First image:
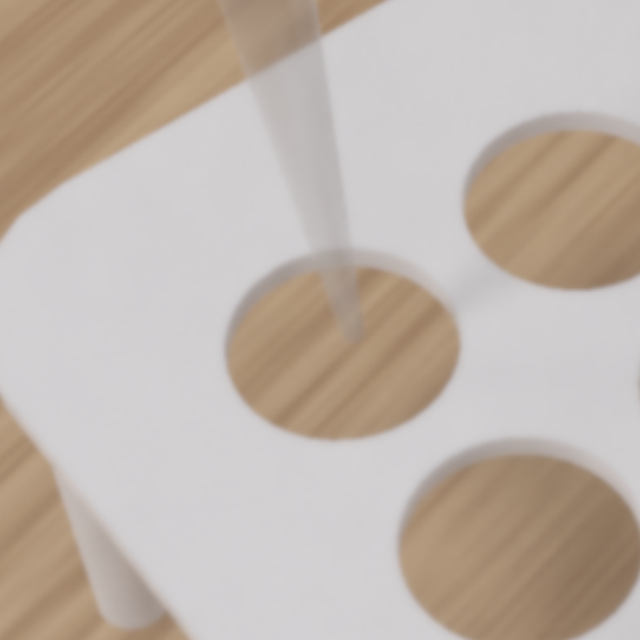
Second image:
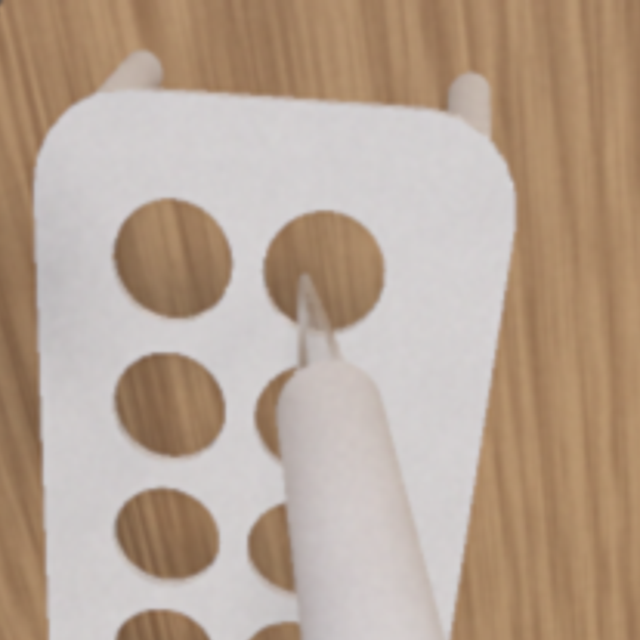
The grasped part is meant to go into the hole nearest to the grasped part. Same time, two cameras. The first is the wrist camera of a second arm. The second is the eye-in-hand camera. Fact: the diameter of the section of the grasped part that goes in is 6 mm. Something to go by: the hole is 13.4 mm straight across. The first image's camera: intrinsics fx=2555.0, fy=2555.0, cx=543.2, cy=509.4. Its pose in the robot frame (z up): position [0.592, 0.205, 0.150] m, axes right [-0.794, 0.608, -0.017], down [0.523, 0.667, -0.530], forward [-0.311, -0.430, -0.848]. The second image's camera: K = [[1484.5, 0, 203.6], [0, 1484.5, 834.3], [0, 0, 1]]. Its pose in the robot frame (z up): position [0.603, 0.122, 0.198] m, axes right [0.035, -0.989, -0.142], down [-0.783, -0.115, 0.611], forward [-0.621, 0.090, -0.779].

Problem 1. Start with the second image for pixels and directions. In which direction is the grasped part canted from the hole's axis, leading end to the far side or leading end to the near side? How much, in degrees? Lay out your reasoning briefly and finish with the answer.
Leading end at [304, 279]
50 mm back along its center line: [342, 479]
If it were straight, that would be at [249, 479]
The difference has a component of 21.1 px to the near side
At about 11.69 px/mm, that's 21.1 / 11.69 = 1.8 mm
Its tail end leans asin(1.8 / 50) = 2° that way, so its leading end points to the far side
So: 2° to the far side
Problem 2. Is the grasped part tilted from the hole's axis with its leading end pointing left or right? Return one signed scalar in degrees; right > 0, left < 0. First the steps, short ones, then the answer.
Leading end at [304, 279]
50 mm back along its center line: [342, 479]
If it were straight, that would be at [249, 479]
The difference has a component of 89.5 px right
At about 12.51 px/mm, that's 89.5 / 12.51 = 7.2 mm
Its tail end leans asin(7.2 / 50) = 8° that way, so its leading end points left
So: -8
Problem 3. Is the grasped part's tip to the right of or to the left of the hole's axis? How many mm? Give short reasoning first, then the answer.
Leading end at [304, 279], hole at [323, 274]
Gap along the axis ≈ 2.8 mm
Pushed straight in, it lands at [307, 271]
Its miss has a component of 16.8 px left
Scale that way ≈ 9.28 px/mm
Offset = 16.8 / 9.28 = 1.8 mm
So: 1.8 mm left
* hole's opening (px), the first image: [342, 342]
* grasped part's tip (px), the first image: [353, 335]
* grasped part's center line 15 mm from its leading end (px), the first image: [302, 134]
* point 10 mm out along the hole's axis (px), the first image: [327, 231]
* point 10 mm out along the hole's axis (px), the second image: [315, 305]
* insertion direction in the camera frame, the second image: [0.14, -0.61, 0.78]
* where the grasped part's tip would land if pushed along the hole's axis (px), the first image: [357, 365]
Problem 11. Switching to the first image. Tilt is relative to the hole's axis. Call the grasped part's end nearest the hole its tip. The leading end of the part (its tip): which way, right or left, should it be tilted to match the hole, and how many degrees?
Left, 5°
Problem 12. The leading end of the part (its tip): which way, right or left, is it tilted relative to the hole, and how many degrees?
Right, 5°
